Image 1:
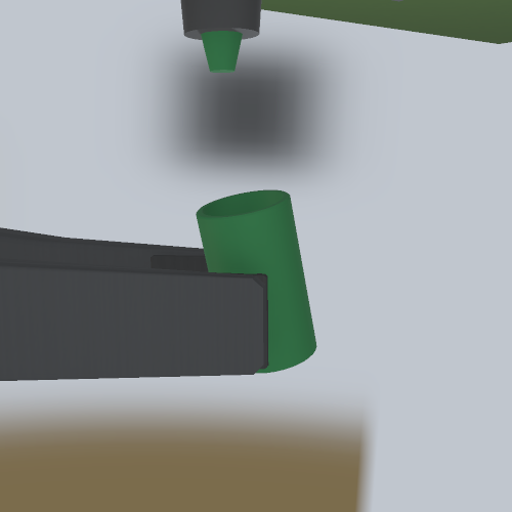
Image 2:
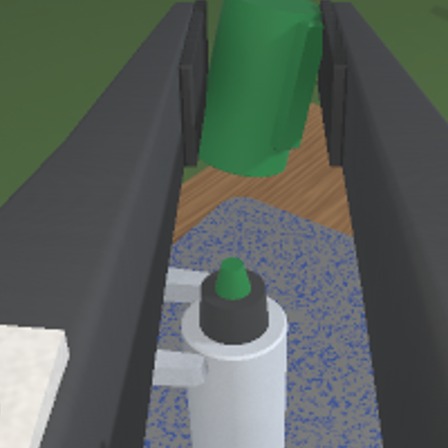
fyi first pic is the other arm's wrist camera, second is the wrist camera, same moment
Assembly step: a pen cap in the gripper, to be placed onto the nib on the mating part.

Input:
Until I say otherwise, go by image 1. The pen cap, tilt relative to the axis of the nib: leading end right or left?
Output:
Left
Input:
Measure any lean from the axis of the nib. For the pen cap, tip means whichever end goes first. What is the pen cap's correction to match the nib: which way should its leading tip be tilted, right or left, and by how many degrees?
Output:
Right, 10 degrees
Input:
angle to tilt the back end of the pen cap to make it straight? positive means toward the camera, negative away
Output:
+10°
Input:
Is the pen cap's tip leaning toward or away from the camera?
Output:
It's leaning toward the camera.
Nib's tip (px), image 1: (222, 71)
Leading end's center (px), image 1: (242, 203)
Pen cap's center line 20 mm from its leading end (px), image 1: (262, 302)
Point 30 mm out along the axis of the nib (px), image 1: (225, 238)
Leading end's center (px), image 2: (239, 156)
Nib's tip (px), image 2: (232, 264)
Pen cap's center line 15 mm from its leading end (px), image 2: (256, 81)
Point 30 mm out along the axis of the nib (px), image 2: (228, 134)
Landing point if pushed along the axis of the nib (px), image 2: (241, 255)
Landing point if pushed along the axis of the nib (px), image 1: (240, 71)
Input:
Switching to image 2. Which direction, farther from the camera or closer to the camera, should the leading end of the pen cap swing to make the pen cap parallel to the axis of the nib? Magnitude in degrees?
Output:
7° farther
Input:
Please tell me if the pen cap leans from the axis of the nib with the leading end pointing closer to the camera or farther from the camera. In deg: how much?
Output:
7° closer
